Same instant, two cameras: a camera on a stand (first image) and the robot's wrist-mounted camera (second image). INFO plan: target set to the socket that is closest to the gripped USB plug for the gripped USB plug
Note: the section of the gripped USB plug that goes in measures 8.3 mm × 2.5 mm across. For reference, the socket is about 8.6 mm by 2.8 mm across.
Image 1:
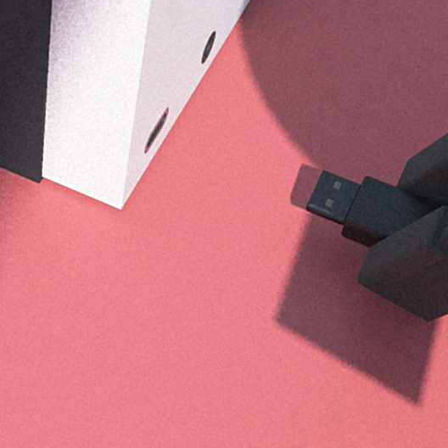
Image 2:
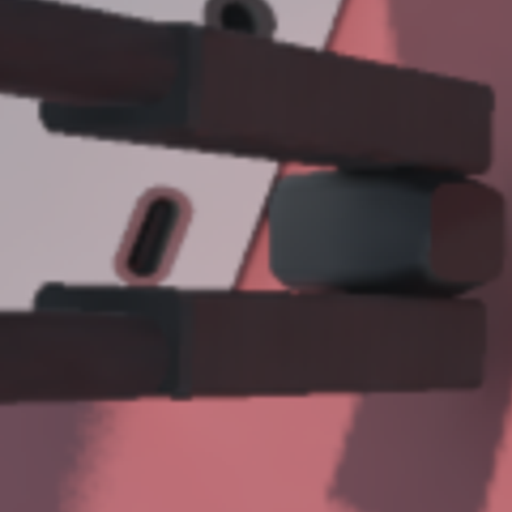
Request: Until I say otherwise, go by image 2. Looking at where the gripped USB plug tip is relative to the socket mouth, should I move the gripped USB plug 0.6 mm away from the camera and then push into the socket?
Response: Not yet. Turn the gripped USB plug 16.3° clockwise, as seen from its rear end. Then make that move, and guide it straight in.
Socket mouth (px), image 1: x=156, y=130
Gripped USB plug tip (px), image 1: x=314, y=189
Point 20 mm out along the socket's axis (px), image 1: x=260, y=171
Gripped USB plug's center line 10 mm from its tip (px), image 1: x=369, y=211
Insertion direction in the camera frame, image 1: [-0.89, -0.38, 0.27]
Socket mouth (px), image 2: x=153, y=236
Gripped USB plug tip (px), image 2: x=283, y=233
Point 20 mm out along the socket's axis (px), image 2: x=242, y=236
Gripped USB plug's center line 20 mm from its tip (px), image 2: x=395, y=233
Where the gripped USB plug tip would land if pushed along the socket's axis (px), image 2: x=146, y=234
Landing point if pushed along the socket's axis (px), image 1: x=157, y=127
